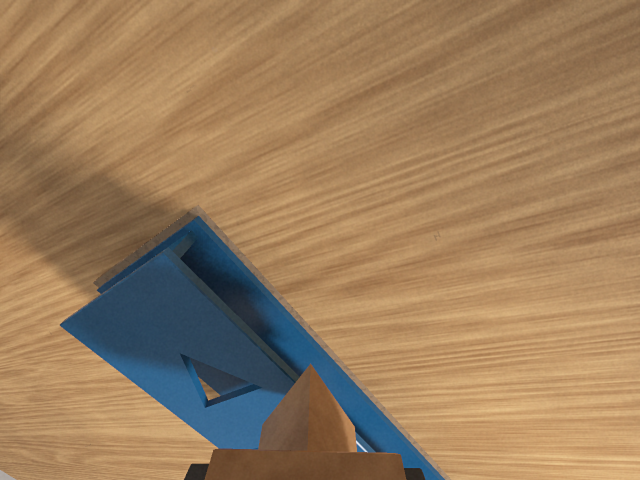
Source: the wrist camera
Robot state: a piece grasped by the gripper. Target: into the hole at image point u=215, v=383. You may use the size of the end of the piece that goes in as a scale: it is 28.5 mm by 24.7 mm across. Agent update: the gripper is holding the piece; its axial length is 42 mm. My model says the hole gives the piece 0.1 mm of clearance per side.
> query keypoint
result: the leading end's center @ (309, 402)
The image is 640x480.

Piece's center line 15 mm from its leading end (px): (307, 449)
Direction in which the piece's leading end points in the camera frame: [0.00, -0.40, 0.92]
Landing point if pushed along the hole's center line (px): (312, 388)

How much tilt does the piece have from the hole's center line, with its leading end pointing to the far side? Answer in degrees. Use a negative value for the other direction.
11

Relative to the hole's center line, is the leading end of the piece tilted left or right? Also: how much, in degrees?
Left, 6°

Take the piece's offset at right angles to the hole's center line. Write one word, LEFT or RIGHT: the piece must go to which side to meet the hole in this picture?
LEFT

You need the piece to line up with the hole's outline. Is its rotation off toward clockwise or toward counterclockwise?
It's off toward clockwise.

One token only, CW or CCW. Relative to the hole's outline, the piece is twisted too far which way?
CW

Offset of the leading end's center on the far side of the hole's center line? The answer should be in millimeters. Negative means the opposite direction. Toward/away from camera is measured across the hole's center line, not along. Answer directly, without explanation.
-14.4

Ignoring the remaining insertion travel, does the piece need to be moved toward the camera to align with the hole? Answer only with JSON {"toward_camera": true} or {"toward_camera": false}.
{"toward_camera": false}
